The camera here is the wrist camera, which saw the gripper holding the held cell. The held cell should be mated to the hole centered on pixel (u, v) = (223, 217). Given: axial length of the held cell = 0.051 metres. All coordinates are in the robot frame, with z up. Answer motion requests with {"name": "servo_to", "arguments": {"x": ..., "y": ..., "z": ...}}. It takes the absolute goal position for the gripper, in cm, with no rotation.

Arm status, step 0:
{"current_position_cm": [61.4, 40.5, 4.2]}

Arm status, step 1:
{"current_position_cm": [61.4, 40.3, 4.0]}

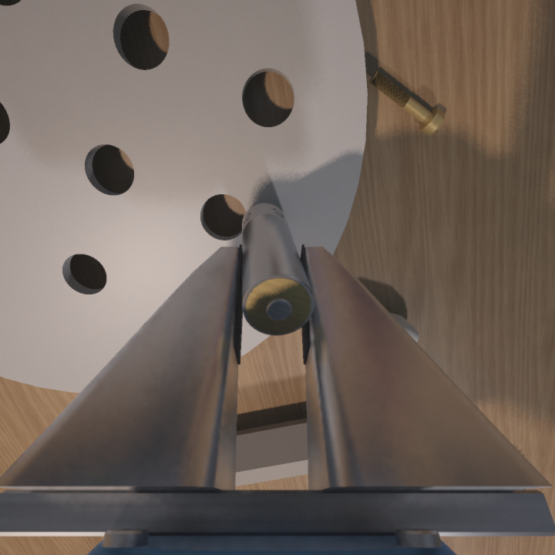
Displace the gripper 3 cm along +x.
{"name": "servo_to", "arguments": {"x": 64.4, "y": 40.3, "z": 4.0}}
